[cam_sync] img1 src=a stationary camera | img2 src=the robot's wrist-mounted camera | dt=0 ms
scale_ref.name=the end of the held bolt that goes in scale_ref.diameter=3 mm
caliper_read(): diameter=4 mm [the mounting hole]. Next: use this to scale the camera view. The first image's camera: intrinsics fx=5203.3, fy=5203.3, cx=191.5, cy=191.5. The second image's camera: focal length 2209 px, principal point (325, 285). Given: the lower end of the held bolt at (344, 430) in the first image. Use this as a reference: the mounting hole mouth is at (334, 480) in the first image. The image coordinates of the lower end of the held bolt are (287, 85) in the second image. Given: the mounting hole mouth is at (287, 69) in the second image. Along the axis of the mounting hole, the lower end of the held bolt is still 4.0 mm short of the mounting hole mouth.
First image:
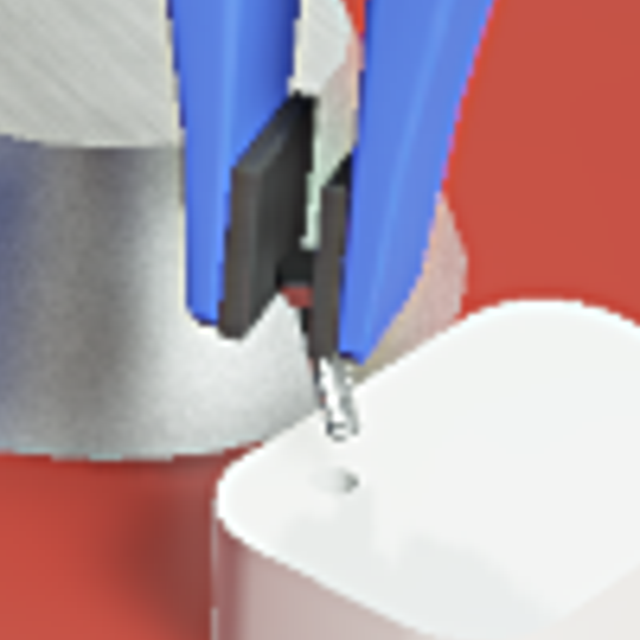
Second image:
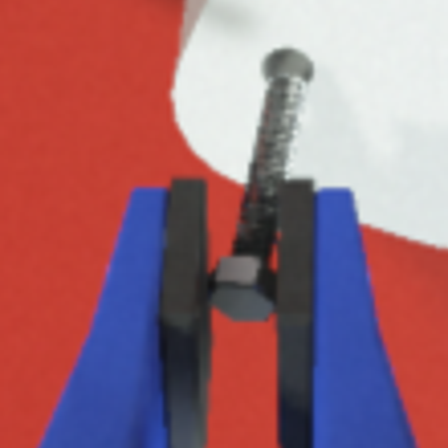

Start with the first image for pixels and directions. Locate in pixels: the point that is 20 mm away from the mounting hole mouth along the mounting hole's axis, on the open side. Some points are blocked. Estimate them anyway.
(343, 270)

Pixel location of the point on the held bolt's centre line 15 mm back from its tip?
(312, 299)

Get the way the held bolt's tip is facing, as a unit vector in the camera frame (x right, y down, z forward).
[0.19, 0.72, 0.67]

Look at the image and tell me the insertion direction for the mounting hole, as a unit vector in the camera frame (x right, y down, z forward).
[-0.02, 0.86, 0.52]

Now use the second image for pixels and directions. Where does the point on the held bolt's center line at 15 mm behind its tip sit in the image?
(251, 258)

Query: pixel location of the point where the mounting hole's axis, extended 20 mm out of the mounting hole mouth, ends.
(274, 247)

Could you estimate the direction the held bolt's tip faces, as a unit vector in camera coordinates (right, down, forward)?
[0.16, -0.83, 0.53]

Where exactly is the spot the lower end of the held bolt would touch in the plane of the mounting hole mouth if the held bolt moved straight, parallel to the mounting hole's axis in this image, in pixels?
(289, 52)

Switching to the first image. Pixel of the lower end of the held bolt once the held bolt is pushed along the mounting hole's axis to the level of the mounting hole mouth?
(342, 471)

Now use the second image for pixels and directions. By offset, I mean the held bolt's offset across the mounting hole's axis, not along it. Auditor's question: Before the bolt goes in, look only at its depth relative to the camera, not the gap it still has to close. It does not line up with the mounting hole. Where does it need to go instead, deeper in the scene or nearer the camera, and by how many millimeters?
Deeper in the scene, 2 mm

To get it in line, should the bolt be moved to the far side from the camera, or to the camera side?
To the far side from the camera, 2 mm.

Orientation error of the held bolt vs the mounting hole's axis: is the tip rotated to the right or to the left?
right

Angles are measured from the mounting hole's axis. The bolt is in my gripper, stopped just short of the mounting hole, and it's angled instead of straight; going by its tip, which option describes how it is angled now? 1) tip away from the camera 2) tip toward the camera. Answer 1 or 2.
2
